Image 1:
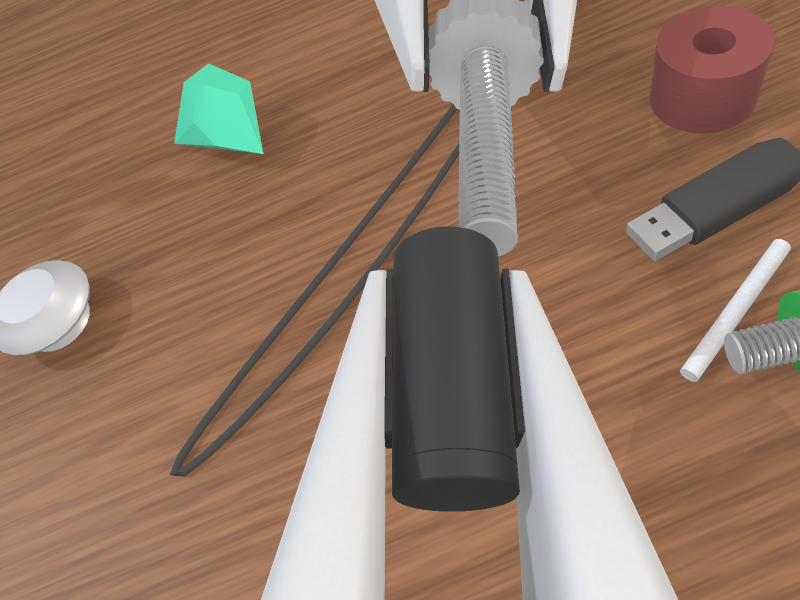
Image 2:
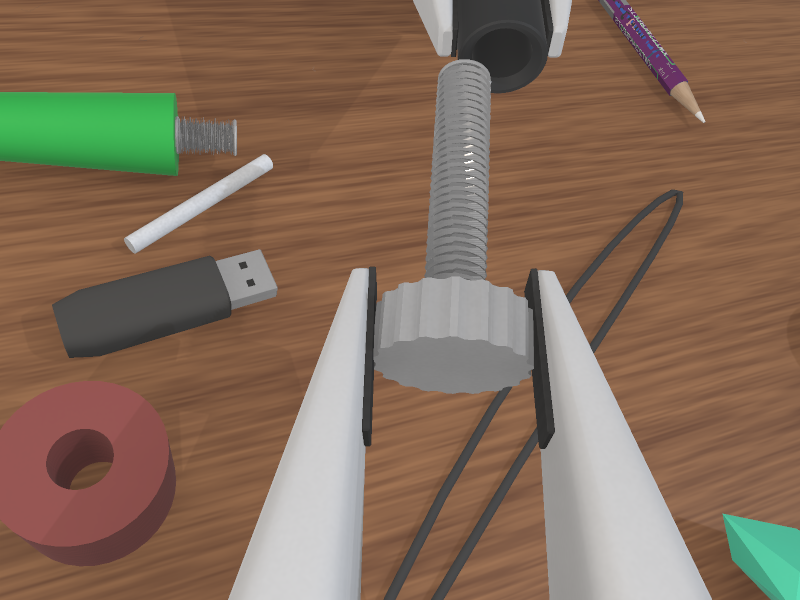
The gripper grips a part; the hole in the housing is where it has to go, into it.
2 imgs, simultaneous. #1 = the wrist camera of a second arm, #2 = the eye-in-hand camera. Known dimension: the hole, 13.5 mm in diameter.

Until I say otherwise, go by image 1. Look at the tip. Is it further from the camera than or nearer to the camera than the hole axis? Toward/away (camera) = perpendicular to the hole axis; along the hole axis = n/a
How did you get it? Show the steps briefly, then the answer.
Image 1: tip at (488, 240), hole at (445, 256)
Image 2: tip at (464, 77), hole at (502, 59)
Let g be the gap along the axis, d the offset away from image 1's camera, and s the offset to the right in image 1
s ≈ 8.5 mm
In image 1 it looks 2.9 mm out along the axis: 0.82 g - 0.57 d + 0.02 s = 2.9
In image 2 it looks 2.5 mm out along the axis: 0.64 g + 0.73 d - 0.25 s = 2.5
Solving: g = 4.8 mm, d = 2.1 mm
Answer: further
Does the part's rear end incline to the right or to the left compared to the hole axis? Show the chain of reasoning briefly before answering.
Tip at (488, 240)
50 mm back along its center line: (484, 85)
If it were straight, that would be at (473, 68)
The difference has a component of 10.4 px to the right
At about 4.23 px/mm, that's 10.4 / 4.23 = 2.5 mm
Its rear end leans asin(2.5 / 50) = 3° that way, so its tip points to the left
Answer: right
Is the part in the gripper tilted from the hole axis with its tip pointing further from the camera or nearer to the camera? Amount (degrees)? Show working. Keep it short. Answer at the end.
Tip at (488, 240)
50 mm back along its center line: (484, 85)
If it were straight, that would be at (473, 68)
The difference has a component of 16.2 px further from the camera
At about 3.33 px/mm, that's 16.2 / 3.33 = 4.9 mm
Its rear end leans asin(4.9 / 50) = 6° that way, so its tip points nearer to the camera
Answer: 6 degrees nearer
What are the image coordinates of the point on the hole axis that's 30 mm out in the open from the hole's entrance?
(440, 142)
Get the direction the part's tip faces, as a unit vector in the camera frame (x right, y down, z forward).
[-0.06, 0.80, -0.59]
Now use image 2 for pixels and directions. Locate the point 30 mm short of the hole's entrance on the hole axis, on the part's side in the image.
(512, 160)
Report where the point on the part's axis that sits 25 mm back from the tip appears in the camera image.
(460, 169)
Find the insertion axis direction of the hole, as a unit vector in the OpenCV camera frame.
[0.01, -0.86, 0.52]
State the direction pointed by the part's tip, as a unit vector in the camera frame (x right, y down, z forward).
[0.08, -0.90, 0.44]
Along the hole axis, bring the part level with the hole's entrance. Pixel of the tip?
(463, 63)
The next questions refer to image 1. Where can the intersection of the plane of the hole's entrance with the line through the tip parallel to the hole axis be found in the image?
(489, 260)
